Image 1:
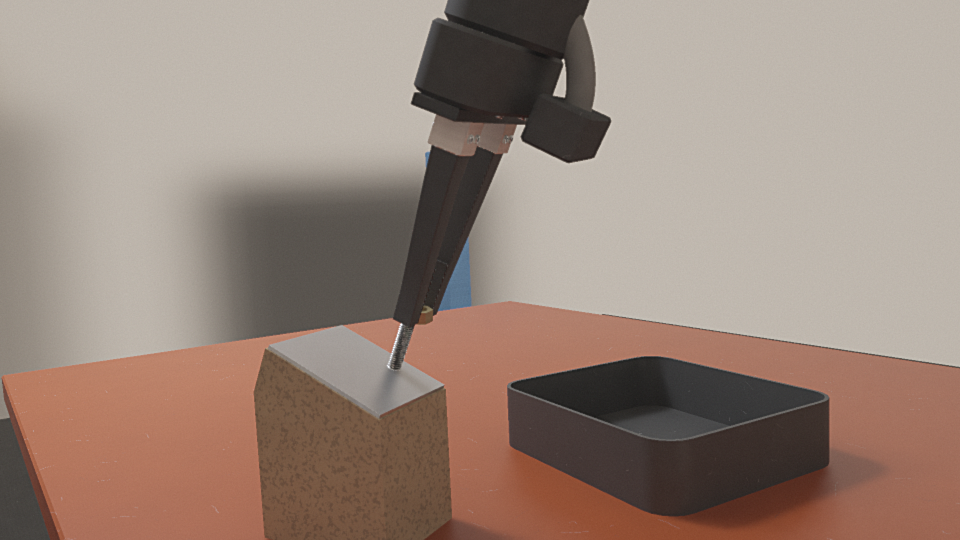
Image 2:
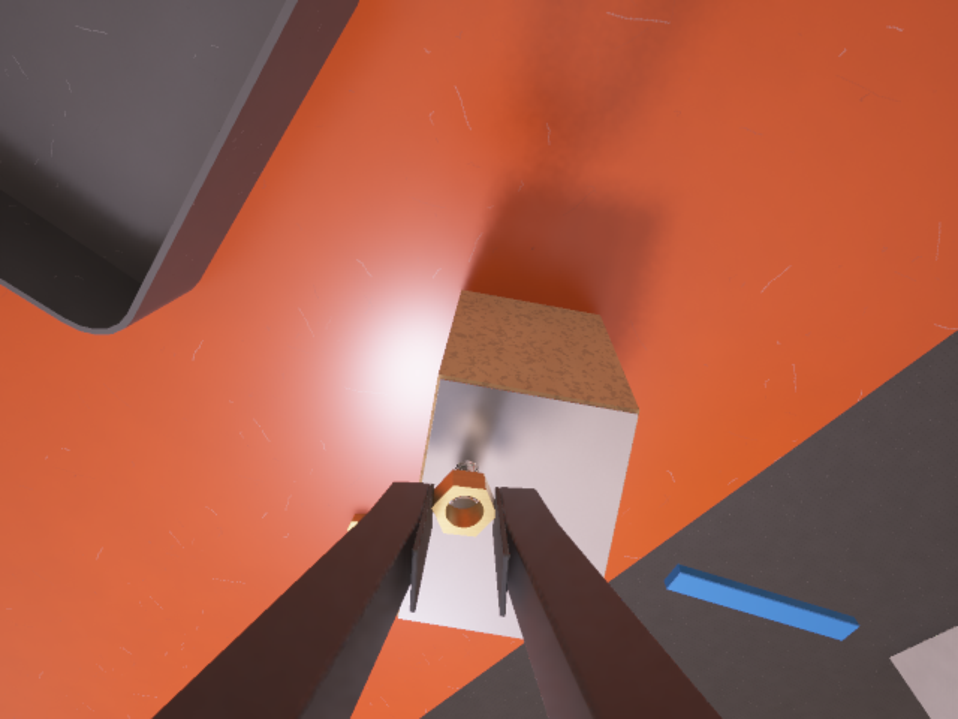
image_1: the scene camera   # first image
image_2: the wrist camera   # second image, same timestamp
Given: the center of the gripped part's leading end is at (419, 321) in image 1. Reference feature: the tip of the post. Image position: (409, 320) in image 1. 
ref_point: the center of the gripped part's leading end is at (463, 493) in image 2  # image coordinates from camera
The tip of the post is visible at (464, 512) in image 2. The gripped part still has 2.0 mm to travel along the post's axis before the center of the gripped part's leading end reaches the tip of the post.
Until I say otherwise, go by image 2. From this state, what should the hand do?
Tilt the gripped part's back end 4° left and 15° to the near side, pivoting on its leading end. Move the gripped part 5.4 mm to the far side. Then slide it straight on.
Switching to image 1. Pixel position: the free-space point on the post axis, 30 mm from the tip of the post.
(425, 270)
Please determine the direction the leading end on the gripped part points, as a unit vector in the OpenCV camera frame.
[-0.05, 0.96, 0.26]
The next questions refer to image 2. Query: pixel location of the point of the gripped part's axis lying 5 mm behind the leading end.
(464, 506)
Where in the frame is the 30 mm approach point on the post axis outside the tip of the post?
(461, 580)
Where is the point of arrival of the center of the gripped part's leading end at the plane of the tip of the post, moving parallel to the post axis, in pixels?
(463, 490)
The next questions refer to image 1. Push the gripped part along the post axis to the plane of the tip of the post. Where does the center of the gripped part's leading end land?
(418, 324)
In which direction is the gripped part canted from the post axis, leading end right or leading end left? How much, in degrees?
Right, 15°
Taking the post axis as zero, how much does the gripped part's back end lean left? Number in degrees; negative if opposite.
15
